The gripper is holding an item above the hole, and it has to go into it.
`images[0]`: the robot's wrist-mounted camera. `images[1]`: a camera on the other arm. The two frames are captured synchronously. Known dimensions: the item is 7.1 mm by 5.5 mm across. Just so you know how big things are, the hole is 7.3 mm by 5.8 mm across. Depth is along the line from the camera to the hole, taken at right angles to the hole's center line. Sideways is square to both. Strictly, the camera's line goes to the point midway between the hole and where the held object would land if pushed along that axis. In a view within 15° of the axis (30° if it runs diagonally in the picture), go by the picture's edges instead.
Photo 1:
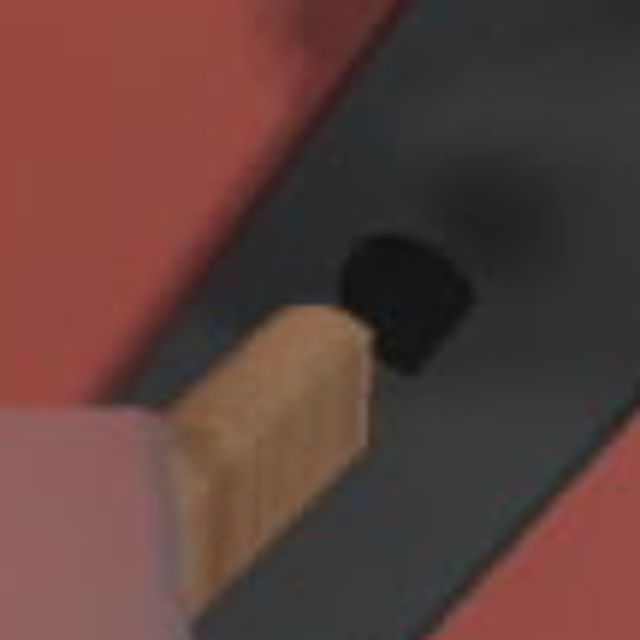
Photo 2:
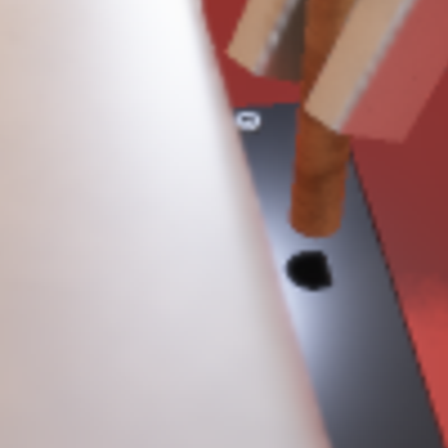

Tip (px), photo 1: x=327, y=377
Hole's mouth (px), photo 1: x=404, y=309
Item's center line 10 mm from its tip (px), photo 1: x=212, y=486
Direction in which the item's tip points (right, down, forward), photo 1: [0.54, -0.50, 0.68]
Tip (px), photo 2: x=315, y=220
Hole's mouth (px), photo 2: x=312, y=270
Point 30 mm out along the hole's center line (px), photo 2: x=330, y=106
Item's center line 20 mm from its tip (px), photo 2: x=326, y=108
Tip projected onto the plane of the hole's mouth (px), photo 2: x=310, y=263
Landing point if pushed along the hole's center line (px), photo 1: x=417, y=291

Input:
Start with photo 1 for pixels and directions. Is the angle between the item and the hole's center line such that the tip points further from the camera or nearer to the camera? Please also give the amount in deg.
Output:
0 degrees

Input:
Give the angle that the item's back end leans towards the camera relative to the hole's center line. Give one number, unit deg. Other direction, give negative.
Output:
0

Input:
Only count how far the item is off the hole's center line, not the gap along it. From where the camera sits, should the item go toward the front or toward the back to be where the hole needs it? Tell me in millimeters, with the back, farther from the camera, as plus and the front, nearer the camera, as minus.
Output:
+1.2 mm

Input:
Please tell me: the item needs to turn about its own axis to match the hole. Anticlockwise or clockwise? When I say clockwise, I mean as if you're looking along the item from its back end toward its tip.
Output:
Clockwise
